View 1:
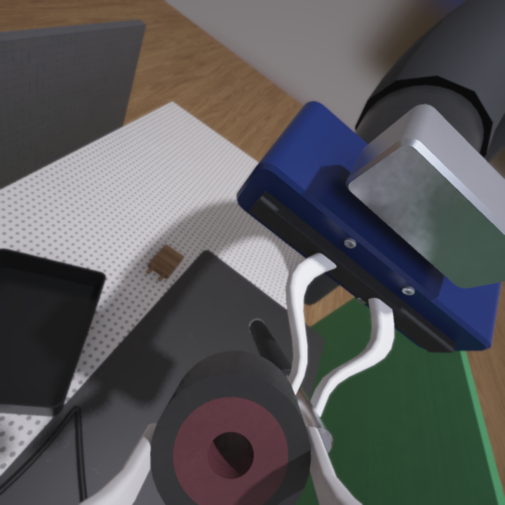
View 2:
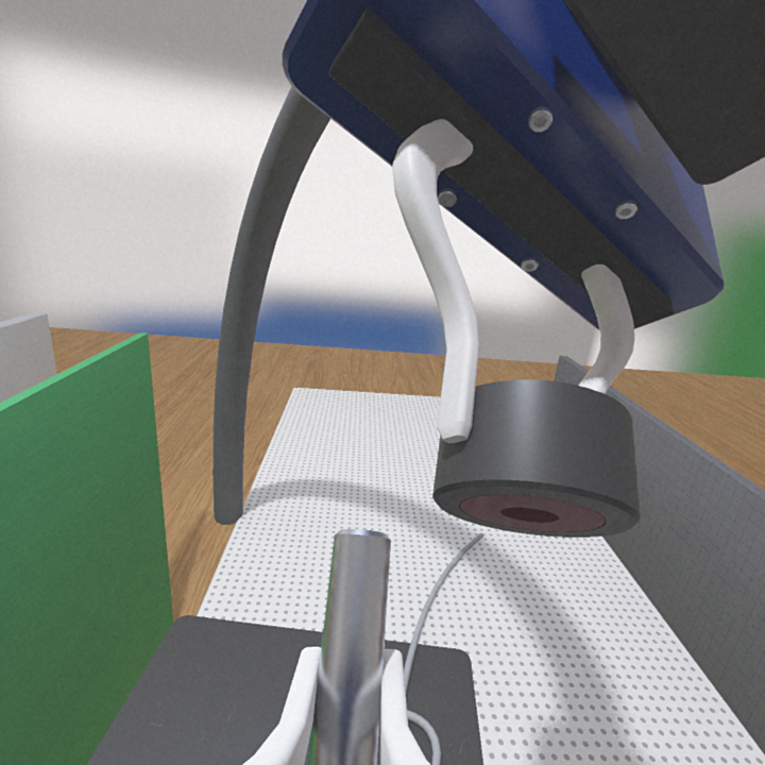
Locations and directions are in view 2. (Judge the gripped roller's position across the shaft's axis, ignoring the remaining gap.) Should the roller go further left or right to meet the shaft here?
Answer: left
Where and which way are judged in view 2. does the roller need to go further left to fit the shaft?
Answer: yes
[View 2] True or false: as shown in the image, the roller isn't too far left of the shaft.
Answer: True
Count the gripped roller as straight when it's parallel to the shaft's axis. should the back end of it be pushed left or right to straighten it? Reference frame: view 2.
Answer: left
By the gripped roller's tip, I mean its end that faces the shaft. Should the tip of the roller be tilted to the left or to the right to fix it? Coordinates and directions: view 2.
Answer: The tip should be tilted to the right.
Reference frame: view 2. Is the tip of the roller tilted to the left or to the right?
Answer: The tip is tilted to the left.
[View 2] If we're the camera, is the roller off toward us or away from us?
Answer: away from us
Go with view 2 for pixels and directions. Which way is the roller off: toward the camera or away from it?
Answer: Away from the camera, 8.3 mm.
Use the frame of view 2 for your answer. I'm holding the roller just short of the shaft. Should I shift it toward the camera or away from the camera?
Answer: I should shift it toward the camera.
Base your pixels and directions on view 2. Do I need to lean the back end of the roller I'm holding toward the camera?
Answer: Yes.
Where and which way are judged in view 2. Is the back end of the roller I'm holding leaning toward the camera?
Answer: No.
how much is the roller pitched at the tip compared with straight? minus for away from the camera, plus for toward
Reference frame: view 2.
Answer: +3°
